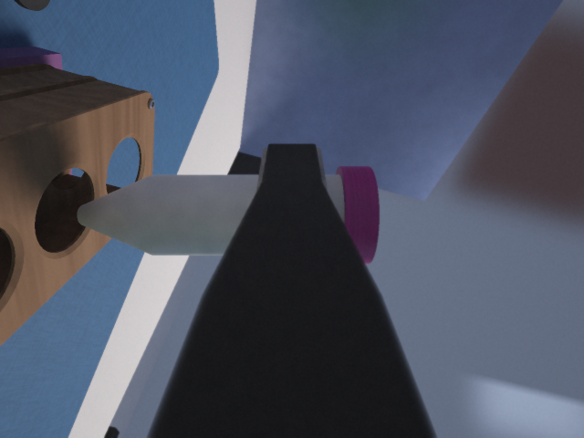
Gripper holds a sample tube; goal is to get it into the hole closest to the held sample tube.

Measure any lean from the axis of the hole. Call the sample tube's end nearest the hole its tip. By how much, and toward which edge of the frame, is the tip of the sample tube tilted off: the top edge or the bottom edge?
14° toward the bottom edge
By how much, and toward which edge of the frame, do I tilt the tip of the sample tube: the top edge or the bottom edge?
14° toward the top edge
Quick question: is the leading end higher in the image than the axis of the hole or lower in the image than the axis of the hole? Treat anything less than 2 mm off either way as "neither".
neither
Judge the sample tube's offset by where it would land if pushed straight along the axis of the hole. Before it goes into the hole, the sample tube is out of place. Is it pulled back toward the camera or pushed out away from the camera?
Pushed out
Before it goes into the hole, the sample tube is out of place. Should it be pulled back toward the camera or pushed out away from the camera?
Pulled back
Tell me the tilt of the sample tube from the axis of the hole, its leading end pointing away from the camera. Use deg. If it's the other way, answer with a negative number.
4
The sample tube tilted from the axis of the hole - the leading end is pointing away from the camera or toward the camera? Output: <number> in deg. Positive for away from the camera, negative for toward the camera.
4
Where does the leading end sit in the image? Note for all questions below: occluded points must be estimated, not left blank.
(83, 215)
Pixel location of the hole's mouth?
(71, 211)
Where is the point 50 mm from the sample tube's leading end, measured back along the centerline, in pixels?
(240, 215)
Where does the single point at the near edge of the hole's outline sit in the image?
(42, 203)
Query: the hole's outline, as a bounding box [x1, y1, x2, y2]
[38, 168, 96, 253]
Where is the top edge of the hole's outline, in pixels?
(85, 170)
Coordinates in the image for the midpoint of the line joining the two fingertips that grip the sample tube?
(291, 205)
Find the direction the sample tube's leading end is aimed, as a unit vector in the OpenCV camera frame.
[-1.00, 0.00, 0.00]
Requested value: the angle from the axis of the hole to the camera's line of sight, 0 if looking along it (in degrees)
60 degrees
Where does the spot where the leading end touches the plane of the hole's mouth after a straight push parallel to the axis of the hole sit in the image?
(72, 212)
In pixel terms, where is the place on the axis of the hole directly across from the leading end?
(82, 214)
